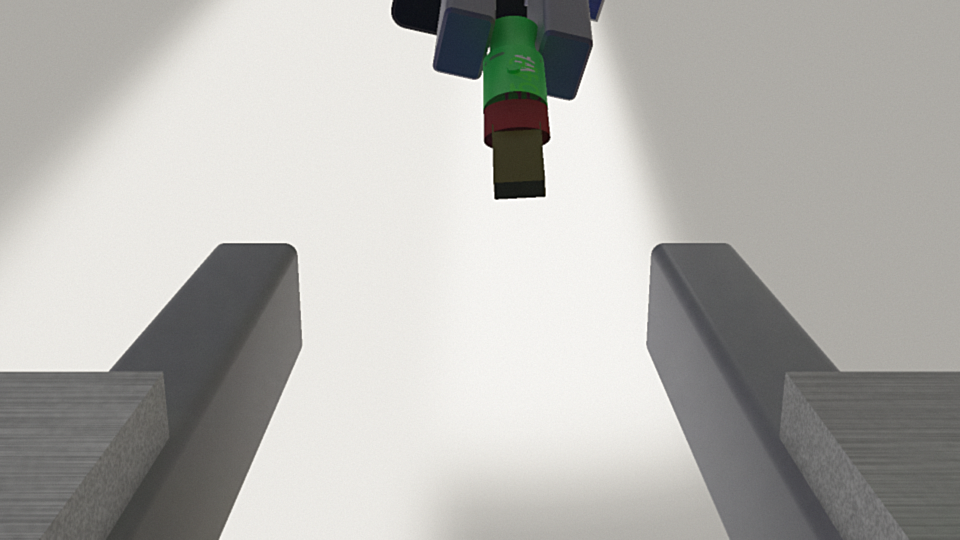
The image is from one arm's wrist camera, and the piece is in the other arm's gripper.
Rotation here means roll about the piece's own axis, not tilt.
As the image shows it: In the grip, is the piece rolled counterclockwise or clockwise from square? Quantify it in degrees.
Counterclockwise, 17°
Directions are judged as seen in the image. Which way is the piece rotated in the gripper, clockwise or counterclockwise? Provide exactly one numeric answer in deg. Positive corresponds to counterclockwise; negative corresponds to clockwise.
+17
